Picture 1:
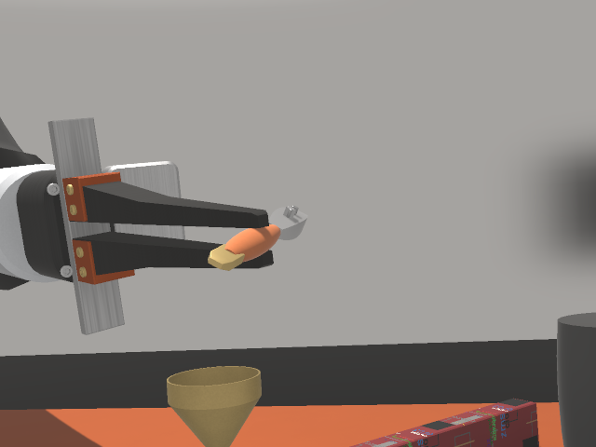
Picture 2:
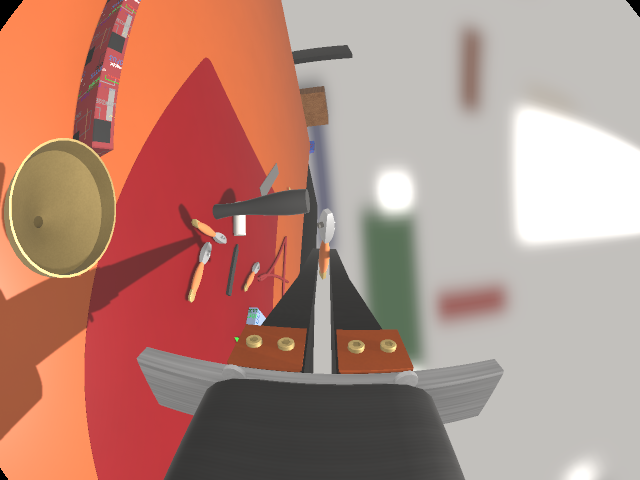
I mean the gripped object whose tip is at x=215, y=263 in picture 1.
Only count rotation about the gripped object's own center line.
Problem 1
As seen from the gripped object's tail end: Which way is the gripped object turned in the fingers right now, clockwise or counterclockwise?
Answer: Counterclockwise
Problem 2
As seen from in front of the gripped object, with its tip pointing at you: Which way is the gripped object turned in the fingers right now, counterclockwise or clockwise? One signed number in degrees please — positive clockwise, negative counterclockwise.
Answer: 30
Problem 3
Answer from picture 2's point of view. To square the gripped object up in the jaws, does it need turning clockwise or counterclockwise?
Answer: Clockwise
